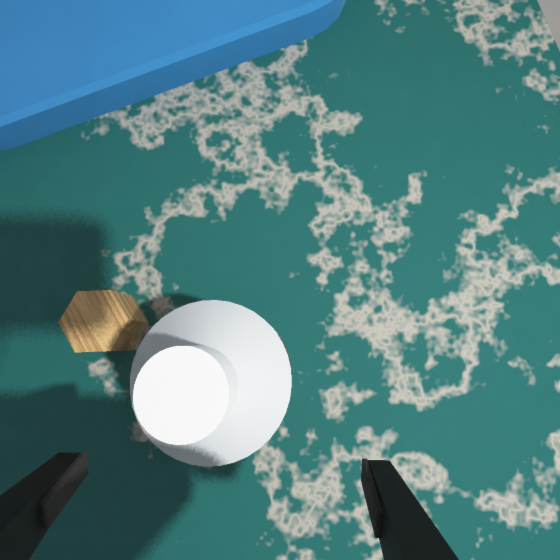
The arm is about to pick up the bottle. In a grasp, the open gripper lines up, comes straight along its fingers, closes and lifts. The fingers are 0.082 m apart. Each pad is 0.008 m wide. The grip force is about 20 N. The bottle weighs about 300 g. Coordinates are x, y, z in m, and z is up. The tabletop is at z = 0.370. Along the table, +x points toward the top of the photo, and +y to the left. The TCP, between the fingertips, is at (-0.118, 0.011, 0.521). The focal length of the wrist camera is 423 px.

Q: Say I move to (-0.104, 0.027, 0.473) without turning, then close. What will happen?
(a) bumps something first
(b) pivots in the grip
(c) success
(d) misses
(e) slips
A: c

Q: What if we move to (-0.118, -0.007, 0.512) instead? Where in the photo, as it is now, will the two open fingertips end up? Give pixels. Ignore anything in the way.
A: (154, 454) and (410, 460)

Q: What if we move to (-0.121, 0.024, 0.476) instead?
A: (107, 438) and (309, 443)

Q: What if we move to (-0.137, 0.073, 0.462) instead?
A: (6, 469) and (194, 473)
